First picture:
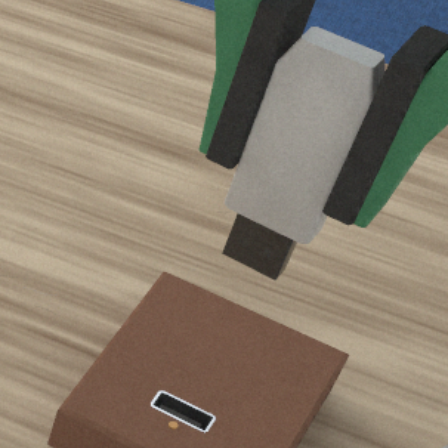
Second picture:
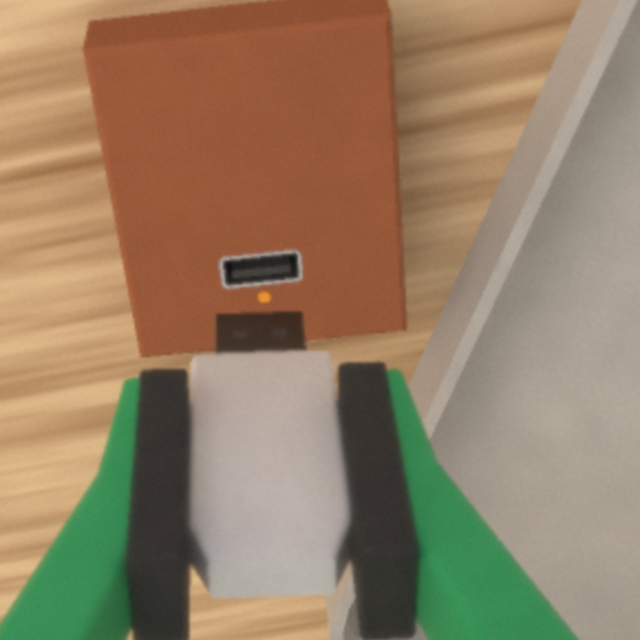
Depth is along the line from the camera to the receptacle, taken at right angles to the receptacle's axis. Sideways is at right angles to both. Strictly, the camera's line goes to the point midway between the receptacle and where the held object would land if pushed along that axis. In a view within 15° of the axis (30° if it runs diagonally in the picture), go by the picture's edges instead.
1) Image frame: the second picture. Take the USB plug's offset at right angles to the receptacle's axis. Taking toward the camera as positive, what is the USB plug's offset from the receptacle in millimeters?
12 mm
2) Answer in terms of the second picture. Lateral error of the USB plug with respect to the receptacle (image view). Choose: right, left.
Left
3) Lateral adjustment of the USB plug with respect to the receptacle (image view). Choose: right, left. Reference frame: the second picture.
Right
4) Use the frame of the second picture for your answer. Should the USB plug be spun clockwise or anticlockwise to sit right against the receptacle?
anticlockwise
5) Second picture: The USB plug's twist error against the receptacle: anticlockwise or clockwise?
The twist error is clockwise.
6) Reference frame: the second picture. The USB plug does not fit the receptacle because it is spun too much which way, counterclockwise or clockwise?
clockwise
